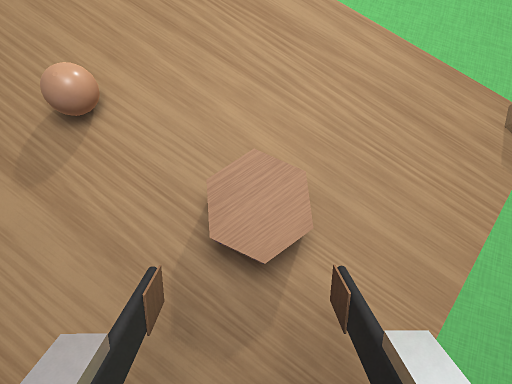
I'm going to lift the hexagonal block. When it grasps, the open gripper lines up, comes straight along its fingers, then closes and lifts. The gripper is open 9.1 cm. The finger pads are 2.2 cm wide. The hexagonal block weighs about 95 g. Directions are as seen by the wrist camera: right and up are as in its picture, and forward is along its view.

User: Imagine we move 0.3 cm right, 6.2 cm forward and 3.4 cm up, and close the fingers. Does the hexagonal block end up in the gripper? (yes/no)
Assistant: yes
